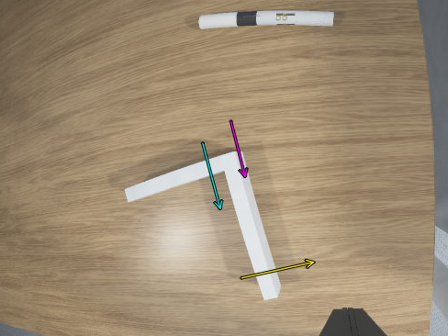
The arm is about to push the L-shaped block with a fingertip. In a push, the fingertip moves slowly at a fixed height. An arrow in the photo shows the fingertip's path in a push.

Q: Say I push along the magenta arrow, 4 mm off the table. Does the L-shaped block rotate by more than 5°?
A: Yes
